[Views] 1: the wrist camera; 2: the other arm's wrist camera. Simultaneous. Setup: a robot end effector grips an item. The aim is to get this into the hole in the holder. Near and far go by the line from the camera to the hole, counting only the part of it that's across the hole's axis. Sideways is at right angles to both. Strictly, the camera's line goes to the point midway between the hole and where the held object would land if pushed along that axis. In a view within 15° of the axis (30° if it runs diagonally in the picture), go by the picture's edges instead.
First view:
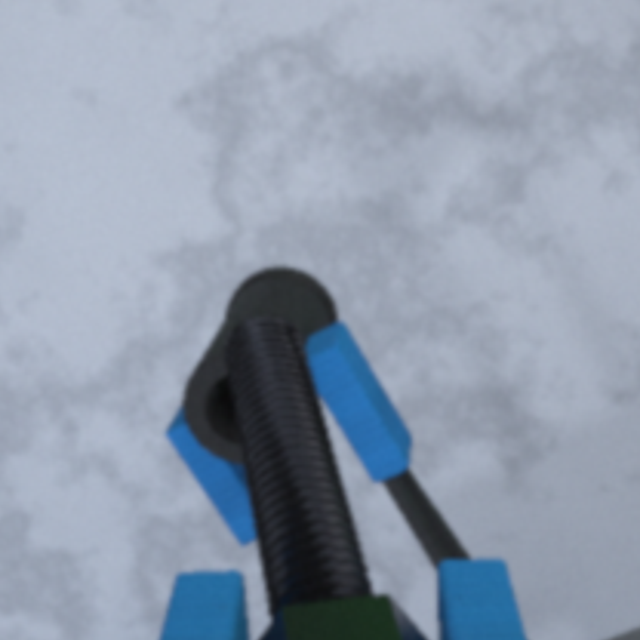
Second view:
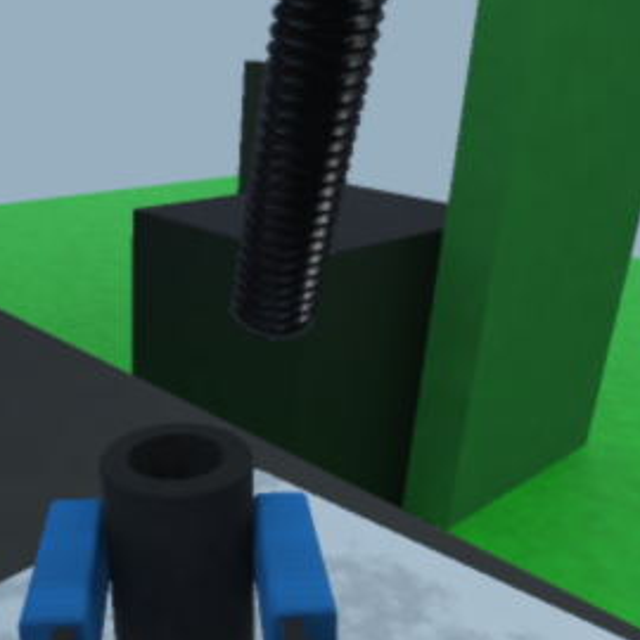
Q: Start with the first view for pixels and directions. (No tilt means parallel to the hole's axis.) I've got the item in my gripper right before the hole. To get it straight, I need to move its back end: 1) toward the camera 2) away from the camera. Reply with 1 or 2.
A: 1
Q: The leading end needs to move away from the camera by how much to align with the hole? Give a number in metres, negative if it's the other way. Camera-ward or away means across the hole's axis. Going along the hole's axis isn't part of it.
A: +0.0240
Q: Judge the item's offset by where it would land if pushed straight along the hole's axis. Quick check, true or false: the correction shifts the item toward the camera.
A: False
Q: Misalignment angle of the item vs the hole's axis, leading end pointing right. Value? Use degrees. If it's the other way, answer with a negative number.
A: -20
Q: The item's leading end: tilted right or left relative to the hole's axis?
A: left
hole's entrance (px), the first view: x=243, y=409
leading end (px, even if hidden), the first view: x=263, y=346
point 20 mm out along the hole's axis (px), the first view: x=225, y=448
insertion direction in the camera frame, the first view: [0.09, -0.40, 0.91]
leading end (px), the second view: x=272, y=314
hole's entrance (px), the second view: x=175, y=455
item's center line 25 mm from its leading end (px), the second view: x=293, y=196
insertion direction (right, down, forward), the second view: [0.04, 0.92, 0.39]
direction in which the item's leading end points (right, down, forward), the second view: [-0.08, 0.72, 0.69]
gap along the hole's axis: 0.0206 m
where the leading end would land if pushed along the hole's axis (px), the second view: x=272, y=415
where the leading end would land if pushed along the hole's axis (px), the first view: x=279, y=313
